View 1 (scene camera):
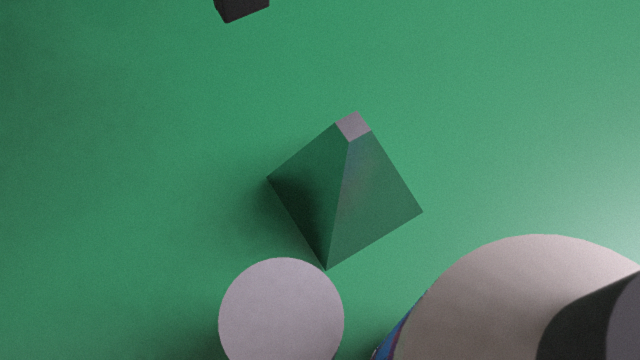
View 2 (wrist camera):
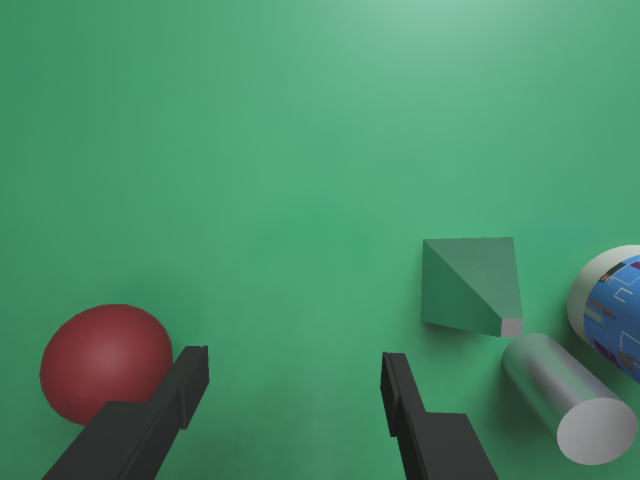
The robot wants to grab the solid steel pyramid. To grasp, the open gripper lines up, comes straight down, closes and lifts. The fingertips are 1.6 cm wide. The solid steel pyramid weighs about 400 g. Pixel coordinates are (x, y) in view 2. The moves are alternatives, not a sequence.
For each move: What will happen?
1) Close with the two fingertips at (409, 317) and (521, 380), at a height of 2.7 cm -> A finger hits the steel cylinder on the way in.
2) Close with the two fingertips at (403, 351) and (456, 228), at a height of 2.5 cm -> It slips out as the fingers close.
